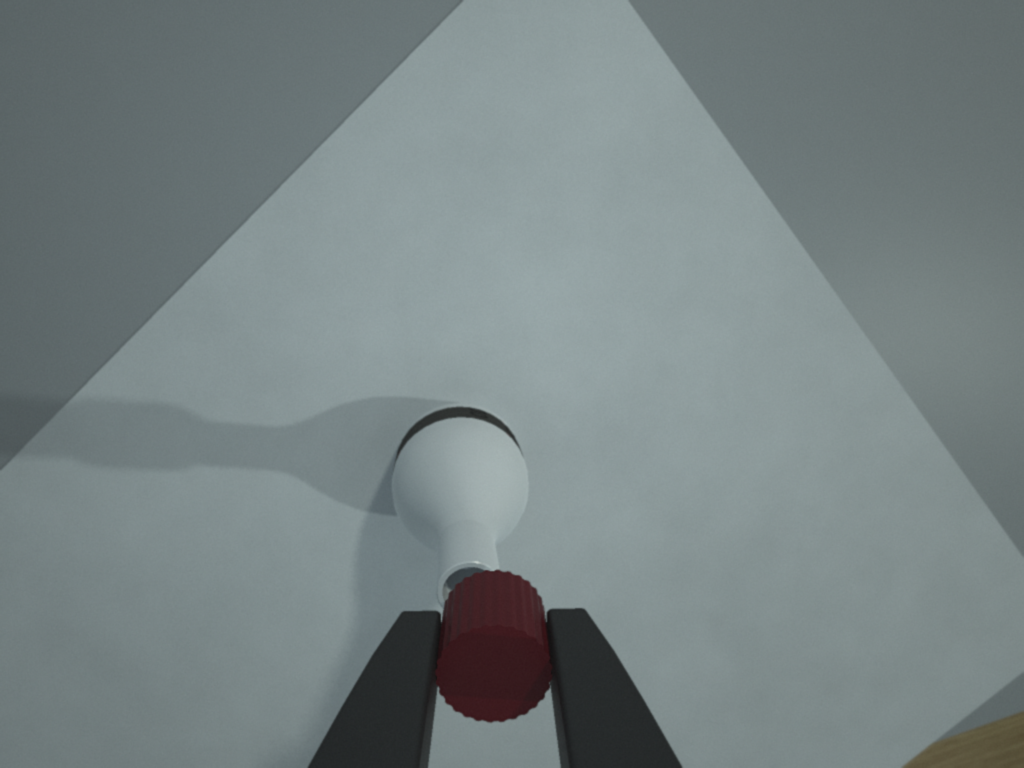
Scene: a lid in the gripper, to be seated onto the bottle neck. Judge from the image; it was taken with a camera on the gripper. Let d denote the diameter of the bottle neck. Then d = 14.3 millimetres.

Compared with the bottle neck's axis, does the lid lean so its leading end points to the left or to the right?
right

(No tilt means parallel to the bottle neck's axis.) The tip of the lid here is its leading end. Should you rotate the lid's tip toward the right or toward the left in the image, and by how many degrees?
Toward the left, 5°

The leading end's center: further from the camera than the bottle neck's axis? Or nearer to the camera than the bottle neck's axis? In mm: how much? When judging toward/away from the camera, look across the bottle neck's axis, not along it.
0 mm
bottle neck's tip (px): (469, 591)
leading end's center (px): (493, 614)
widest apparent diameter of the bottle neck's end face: 66 px
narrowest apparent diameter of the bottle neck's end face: 57 px
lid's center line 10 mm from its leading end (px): (493, 649)
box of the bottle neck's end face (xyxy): [436, 561, 502, 619]
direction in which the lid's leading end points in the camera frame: [-0.03, -0.26, 0.97]
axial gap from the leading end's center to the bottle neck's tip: 9 mm
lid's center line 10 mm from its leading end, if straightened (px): (498, 648)
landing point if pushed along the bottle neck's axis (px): (490, 588)
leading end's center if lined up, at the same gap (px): (471, 617)
